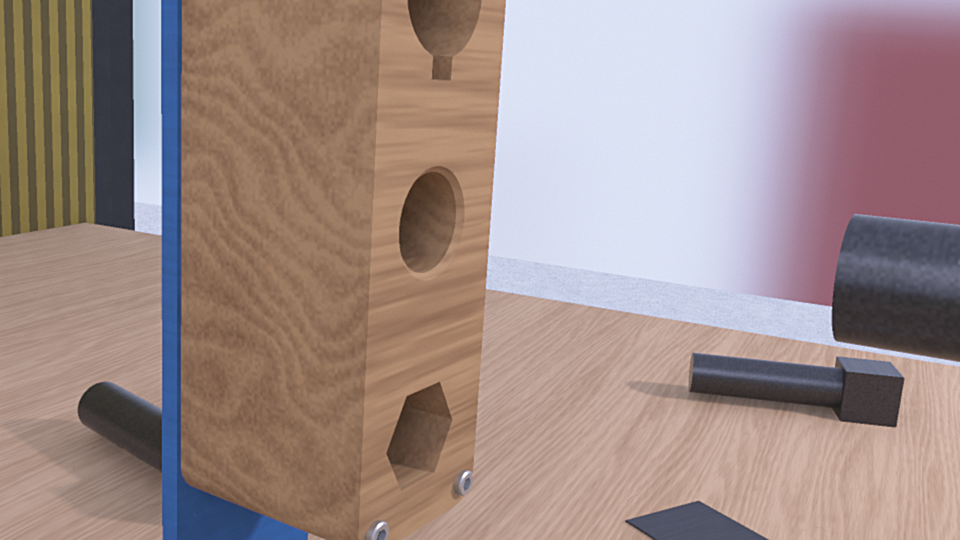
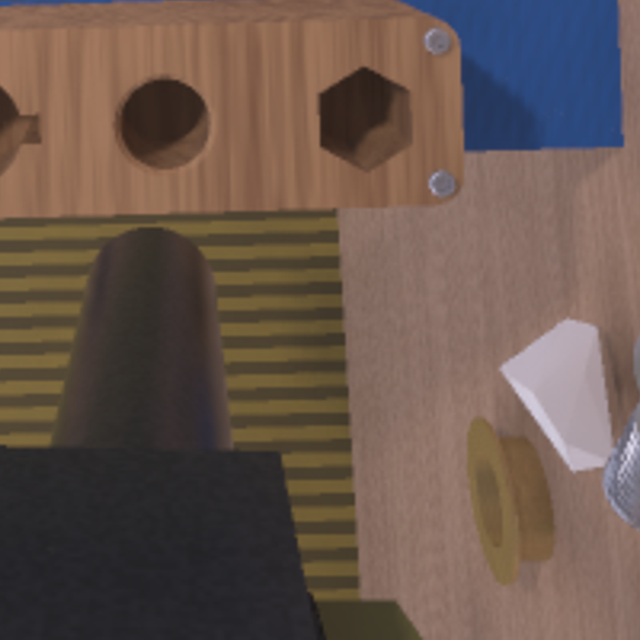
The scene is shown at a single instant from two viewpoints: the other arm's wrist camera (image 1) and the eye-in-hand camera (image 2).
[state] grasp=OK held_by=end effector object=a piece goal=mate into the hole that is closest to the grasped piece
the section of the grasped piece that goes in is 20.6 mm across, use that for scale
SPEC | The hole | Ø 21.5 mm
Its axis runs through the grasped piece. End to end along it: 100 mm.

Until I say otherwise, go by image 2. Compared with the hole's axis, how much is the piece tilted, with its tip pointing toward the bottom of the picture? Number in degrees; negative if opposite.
1
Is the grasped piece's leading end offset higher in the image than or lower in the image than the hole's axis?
lower
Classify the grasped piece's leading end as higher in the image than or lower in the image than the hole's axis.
lower
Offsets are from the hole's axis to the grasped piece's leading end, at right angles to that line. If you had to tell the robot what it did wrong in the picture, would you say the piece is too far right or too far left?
I'd say it's too far left.
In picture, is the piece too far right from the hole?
No
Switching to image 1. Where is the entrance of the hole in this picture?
(433, 223)
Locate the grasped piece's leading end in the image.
(846, 278)
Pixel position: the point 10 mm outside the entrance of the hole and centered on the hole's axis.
(473, 230)
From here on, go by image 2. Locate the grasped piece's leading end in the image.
(150, 292)
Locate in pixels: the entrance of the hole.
(165, 125)
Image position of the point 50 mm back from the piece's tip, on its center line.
(141, 457)
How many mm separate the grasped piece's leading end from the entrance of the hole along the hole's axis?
84.5 mm
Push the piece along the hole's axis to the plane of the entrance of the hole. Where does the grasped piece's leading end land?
(147, 155)
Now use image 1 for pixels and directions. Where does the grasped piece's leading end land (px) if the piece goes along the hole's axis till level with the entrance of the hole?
(414, 205)
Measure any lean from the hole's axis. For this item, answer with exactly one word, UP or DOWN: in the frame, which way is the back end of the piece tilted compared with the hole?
UP
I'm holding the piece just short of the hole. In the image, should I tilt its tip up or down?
Up
